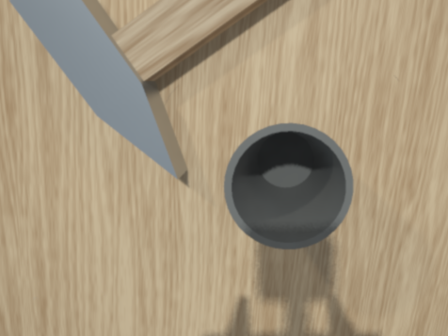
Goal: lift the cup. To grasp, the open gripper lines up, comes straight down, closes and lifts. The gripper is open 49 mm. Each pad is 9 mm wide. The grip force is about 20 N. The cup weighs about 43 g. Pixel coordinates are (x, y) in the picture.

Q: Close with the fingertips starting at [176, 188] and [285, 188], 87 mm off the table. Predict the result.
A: The fingers miss it, and close on air.
